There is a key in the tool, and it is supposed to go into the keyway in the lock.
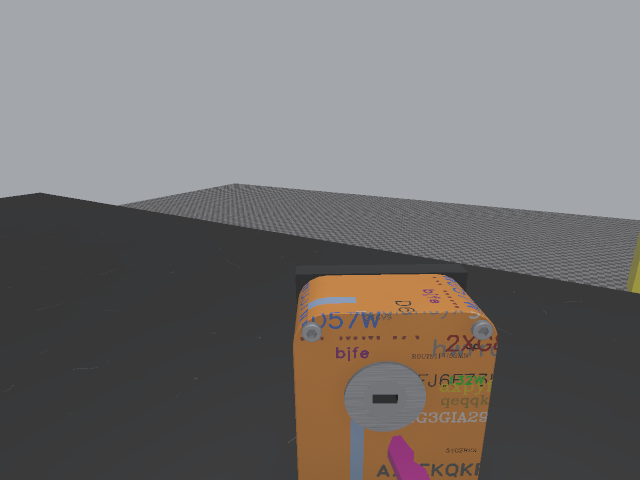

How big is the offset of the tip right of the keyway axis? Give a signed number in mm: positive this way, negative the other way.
0.3
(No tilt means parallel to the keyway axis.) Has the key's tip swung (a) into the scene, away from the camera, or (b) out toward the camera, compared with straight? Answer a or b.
b
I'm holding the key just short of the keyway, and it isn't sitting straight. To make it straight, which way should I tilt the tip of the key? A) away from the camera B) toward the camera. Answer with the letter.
A
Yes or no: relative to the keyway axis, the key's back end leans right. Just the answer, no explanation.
yes
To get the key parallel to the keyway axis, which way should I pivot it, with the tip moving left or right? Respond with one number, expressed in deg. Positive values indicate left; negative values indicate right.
-11
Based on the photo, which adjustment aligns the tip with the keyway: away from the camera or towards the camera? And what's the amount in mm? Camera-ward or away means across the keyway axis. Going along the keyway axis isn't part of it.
0.6 mm away
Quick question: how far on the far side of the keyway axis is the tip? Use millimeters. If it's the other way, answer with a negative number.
-0.6
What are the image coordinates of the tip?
(396, 439)
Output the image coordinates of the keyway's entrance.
(385, 398)
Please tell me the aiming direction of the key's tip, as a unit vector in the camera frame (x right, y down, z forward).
[-0.20, -0.32, 0.93]
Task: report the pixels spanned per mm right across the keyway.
3.4
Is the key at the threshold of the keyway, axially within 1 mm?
no
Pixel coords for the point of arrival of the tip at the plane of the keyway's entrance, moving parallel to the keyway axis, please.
(385, 397)
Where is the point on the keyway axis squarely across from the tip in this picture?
(395, 441)
